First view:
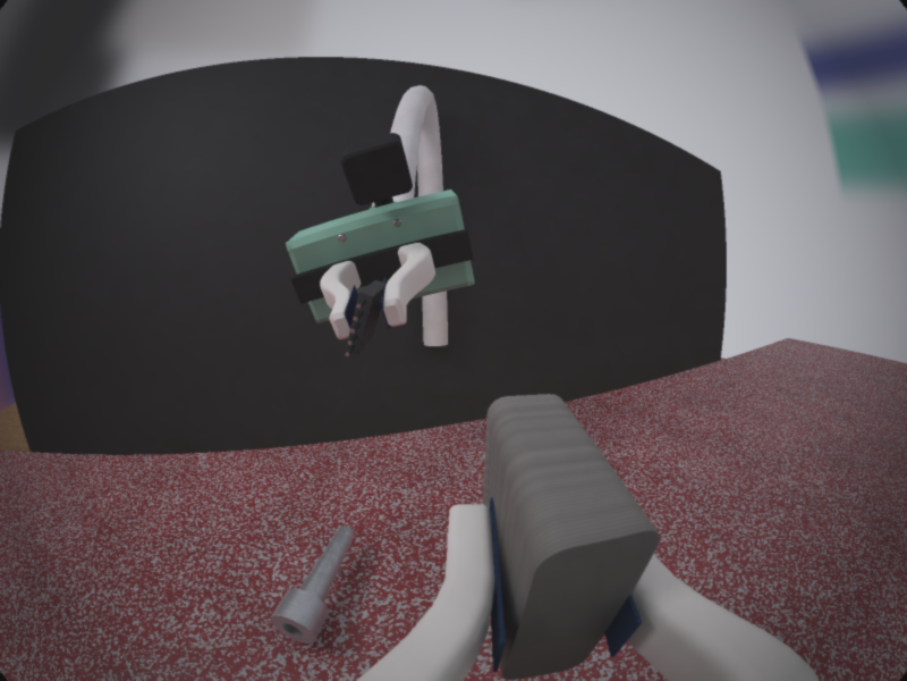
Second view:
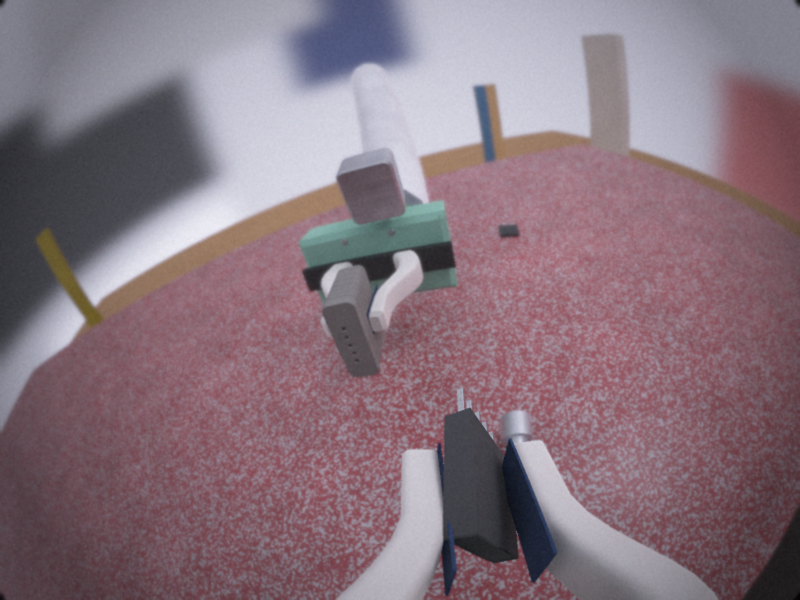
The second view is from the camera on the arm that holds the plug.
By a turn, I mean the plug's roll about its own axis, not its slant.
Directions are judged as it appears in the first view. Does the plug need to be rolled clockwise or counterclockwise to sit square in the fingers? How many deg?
31.0° counterclockwise

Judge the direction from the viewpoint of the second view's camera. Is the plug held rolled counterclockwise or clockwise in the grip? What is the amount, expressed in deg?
31.0° counterclockwise
